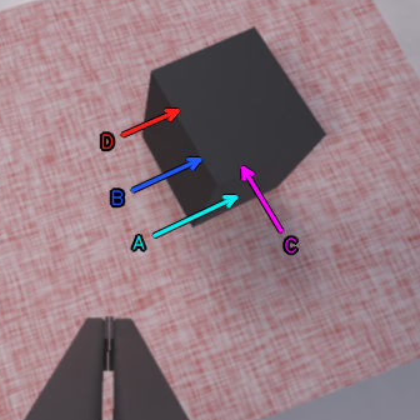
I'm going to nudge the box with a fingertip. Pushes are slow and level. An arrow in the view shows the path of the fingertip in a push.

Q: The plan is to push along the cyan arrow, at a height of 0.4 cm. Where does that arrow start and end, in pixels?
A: From (154, 235) to (235, 197)

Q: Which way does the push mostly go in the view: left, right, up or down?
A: right

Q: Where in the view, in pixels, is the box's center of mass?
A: (221, 135)

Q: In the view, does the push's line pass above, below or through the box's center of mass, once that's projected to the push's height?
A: Below it

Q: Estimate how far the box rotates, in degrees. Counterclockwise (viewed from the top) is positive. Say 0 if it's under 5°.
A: 34
